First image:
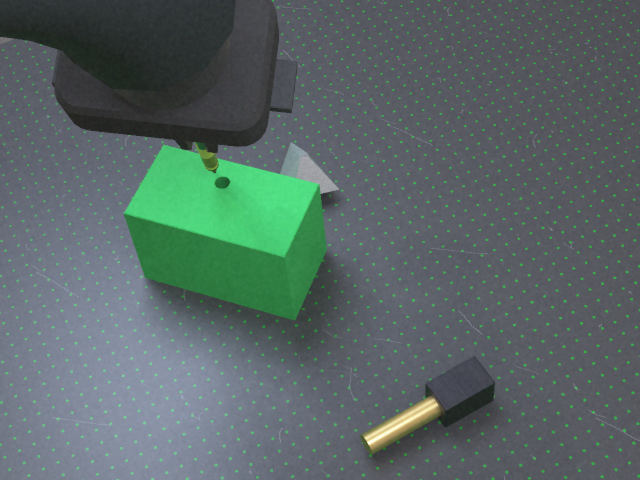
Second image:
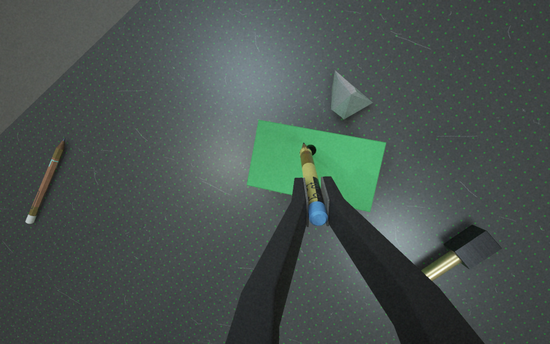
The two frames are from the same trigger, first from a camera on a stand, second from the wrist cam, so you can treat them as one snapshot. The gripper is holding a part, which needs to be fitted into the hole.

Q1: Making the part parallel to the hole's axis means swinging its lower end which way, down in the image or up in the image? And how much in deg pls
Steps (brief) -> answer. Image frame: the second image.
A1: Lower end at (303, 143)
50 mm back along its center line: (310, 175)
If it were straight, that would be at (299, 138)
The difference has a component of 37.0 px down in the image
At about 1.86 px/mm, that's 37.0 / 1.86 = 19.9 mm
Its tail end leans asin(19.9 / 50) = 23° that way, so its lower end points up in the image
Answer: 23° down

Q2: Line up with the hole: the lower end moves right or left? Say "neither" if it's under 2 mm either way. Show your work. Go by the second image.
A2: Lower end at (303, 143), hole at (310, 150)
Gap along the axis ≈ 1.2 mm
Pushed straight in, it lands at (303, 143)
Its miss has a component of 6.8 px left
Scale that way ≈ 1.38 px/mm
Offset = 6.8 / 1.38 = 4.9 mm
Answer: Right

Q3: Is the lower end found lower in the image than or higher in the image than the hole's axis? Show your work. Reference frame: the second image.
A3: Lower end at (303, 143), hole at (310, 150)
Gap along the axis ≈ 1.2 mm
Pushed straight in, it lands at (303, 143)
Its miss has a component of 7.1 px up in the image
Scale that way ≈ 1.37 px/mm
Offset = 7.1 / 1.37 = 5.2 mm
Answer: Higher

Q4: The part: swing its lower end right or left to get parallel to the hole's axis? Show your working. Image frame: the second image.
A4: Lower end at (303, 143)
50 mm back along its center line: (310, 175)
If it were straight, that would be at (299, 138)
The difference has a component of 10.5 px right
At about 1.86 px/mm, that's 10.5 / 1.86 = 5.6 mm
Its tail end leans asin(5.6 / 50) = 6° that way, so its lower end points left
Answer: Right
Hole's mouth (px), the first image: (222, 182)
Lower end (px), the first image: (215, 172)
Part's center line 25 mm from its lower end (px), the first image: (210, 160)
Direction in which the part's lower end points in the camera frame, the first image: [0.02, 0.20, 0.98]
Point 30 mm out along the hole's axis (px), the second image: (309, 149)
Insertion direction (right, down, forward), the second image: [0.16, -0.06, 0.99]
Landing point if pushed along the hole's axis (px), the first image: (215, 174)

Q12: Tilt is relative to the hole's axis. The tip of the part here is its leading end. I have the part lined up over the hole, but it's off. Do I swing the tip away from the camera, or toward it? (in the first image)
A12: Toward the camera.

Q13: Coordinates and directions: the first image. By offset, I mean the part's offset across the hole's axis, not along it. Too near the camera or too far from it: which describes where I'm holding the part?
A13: Too far from it.

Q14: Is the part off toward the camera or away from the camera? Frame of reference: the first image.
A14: away from the camera
